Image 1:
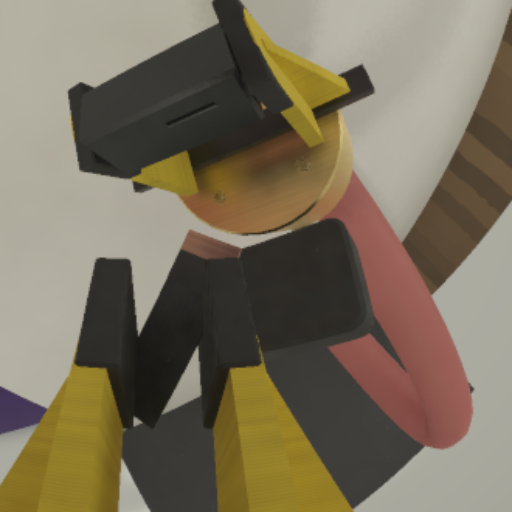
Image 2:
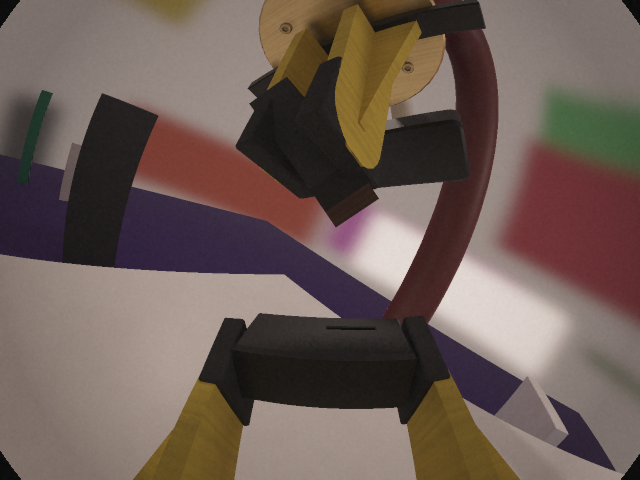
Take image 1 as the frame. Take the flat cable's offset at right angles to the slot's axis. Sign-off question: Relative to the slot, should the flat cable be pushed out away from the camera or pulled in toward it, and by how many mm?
In toward the camera, 1.5 mm
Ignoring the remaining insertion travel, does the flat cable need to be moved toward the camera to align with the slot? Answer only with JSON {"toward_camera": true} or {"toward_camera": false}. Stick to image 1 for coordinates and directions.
{"toward_camera": true}
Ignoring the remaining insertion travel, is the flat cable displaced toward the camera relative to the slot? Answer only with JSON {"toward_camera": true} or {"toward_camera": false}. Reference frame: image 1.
{"toward_camera": false}
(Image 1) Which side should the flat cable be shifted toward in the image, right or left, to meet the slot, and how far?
Left, 0.7 mm
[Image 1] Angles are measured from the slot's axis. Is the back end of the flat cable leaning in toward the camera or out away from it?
away
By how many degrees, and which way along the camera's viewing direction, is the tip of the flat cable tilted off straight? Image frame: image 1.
13° toward the camera
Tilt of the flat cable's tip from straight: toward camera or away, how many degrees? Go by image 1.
Toward, 13°
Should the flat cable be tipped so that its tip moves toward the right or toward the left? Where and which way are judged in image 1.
Its tip should move toward the left.
